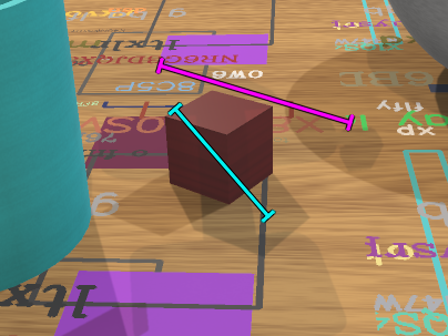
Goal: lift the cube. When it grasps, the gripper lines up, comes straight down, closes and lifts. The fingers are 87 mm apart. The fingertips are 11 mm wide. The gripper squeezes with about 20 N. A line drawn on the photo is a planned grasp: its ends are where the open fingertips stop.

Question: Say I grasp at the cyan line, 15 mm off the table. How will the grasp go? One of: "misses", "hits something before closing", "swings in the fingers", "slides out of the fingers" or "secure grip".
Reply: secure grip
